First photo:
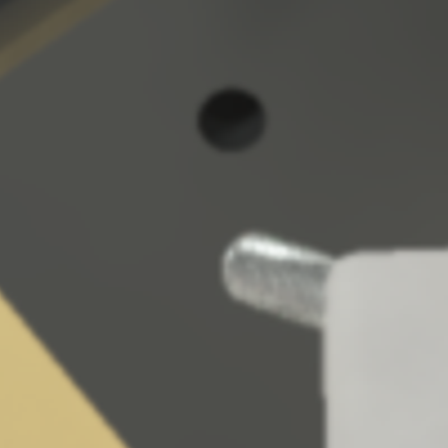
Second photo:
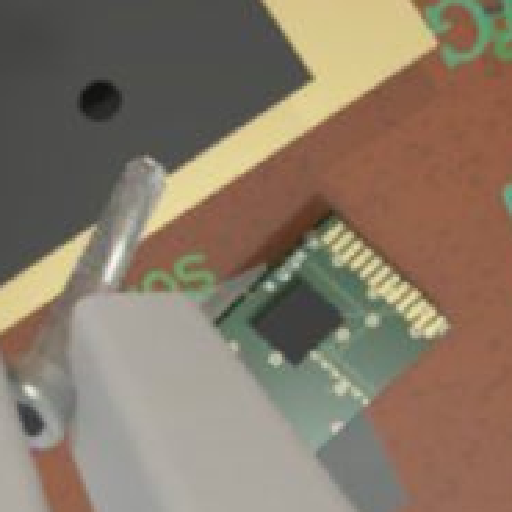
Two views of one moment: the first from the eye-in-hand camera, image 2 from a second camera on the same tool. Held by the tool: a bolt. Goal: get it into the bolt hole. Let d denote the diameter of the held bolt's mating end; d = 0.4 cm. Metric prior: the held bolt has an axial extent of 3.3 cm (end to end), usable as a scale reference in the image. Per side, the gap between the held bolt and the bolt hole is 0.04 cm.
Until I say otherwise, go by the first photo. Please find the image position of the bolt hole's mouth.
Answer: [231, 120]

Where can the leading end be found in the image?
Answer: [250, 265]

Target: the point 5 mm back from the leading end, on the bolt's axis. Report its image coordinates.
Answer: [297, 283]

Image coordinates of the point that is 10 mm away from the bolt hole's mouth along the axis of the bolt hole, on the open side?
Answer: [236, 189]

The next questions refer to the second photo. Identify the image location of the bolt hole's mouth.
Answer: [100, 101]

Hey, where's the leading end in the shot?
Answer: [147, 174]

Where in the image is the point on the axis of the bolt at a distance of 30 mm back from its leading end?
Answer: [37, 391]

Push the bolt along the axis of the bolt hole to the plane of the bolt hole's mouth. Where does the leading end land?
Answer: [95, 101]

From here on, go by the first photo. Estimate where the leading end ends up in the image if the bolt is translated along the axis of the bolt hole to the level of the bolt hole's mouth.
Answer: [238, 119]

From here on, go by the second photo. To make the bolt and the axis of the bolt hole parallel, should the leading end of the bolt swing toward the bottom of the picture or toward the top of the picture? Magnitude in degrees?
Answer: Down, 14°

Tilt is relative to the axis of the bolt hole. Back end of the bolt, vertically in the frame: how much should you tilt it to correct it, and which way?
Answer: 14°, up

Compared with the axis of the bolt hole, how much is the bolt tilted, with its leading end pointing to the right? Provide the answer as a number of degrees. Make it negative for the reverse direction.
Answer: 31

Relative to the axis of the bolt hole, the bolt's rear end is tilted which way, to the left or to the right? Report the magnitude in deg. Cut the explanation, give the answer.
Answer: Left, 31°
